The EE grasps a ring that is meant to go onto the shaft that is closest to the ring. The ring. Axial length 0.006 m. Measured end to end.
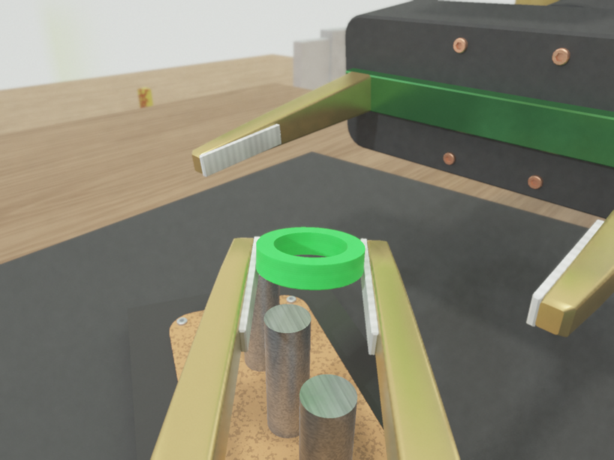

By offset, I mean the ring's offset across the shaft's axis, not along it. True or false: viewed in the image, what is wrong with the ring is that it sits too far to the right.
True
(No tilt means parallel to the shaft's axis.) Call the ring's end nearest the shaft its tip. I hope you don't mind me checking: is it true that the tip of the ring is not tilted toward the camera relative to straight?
No
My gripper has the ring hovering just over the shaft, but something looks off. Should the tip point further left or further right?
Further right.
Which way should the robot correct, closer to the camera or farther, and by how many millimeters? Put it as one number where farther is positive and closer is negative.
+5.2 mm
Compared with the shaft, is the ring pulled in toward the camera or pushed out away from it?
Pulled in
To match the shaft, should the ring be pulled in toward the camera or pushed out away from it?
Pushed out
